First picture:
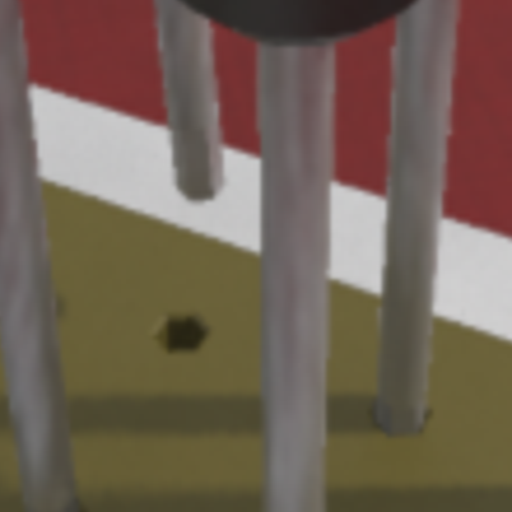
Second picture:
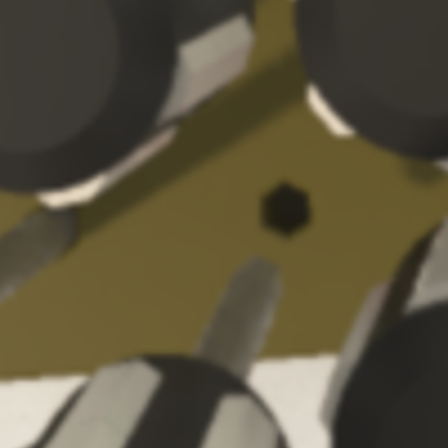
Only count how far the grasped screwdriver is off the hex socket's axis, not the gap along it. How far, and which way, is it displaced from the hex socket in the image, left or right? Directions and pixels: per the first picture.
2.8 mm right
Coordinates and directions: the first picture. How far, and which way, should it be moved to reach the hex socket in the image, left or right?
2.8 mm left
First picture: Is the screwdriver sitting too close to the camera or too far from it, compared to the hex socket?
Too far
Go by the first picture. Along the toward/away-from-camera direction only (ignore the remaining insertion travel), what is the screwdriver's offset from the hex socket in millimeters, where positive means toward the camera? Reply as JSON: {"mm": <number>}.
{"mm": -3.1}
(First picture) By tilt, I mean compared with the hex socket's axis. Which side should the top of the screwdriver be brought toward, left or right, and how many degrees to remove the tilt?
Right, 3°
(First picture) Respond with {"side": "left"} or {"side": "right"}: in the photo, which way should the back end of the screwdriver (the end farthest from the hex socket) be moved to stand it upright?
{"side": "right"}
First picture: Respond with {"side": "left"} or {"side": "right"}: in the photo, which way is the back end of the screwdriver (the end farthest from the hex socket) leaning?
{"side": "left"}
